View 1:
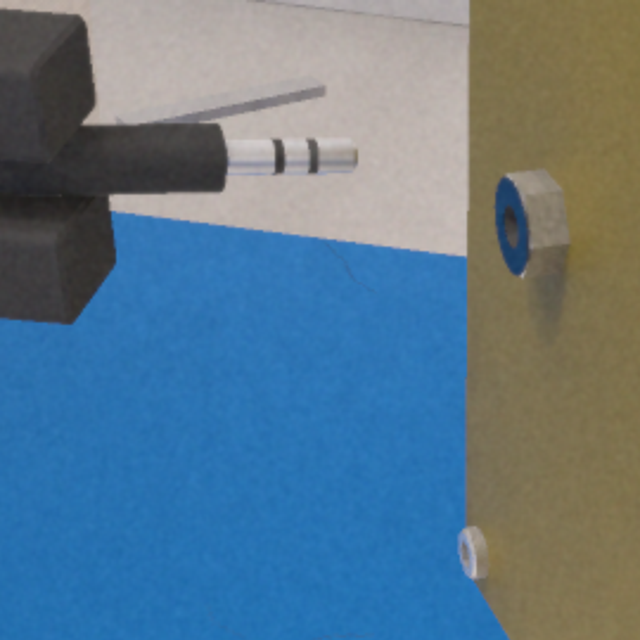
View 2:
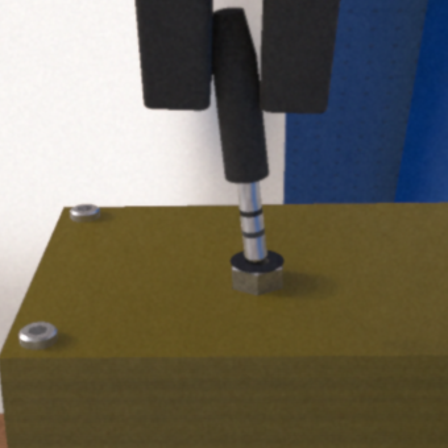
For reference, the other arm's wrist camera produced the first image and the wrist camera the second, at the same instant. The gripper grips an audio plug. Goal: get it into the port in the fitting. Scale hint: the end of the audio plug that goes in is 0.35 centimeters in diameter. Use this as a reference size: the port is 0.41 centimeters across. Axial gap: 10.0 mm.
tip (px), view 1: (354, 155)
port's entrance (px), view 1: (511, 226)
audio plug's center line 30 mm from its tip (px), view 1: (56, 160)
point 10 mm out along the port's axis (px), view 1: (413, 238)
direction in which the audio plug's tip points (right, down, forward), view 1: [0.91, -0.10, 0.40]
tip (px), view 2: (256, 257)
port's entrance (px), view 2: (257, 260)
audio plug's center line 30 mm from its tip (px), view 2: (235, 74)
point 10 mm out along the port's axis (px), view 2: (256, 208)
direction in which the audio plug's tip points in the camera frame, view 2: [0.11, 0.93, 0.36]
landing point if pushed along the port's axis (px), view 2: (257, 314)
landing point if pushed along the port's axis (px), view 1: (447, 145)
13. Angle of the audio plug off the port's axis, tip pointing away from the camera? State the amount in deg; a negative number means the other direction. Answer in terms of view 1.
1.4
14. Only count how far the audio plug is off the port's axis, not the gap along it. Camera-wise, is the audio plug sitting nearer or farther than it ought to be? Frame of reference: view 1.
farther
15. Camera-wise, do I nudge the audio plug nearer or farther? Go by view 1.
nearer
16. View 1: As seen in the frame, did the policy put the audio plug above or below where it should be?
Above
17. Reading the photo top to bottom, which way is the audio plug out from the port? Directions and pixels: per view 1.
Toward the top
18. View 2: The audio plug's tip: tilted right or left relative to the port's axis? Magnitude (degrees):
right, 5.1°
